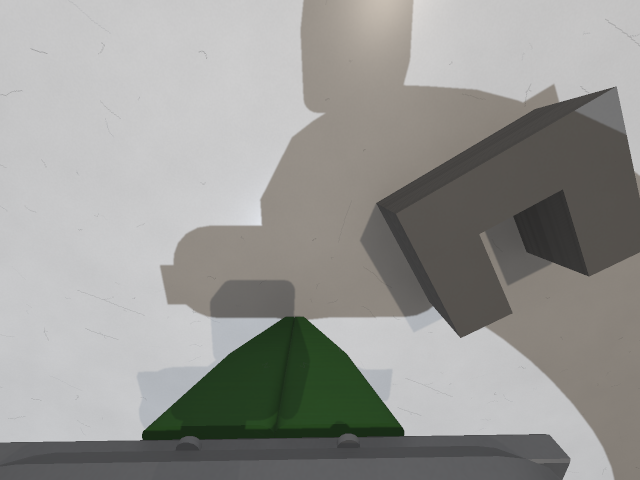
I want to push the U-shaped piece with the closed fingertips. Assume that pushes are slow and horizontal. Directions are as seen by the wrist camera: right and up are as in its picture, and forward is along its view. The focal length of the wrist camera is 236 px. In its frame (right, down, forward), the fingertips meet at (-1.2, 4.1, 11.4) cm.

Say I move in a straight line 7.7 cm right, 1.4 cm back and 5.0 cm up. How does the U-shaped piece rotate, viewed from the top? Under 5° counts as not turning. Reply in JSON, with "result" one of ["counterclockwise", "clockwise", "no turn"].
{"result": "no turn"}

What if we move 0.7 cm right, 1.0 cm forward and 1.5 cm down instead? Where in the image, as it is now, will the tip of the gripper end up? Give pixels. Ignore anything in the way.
(310, 347)
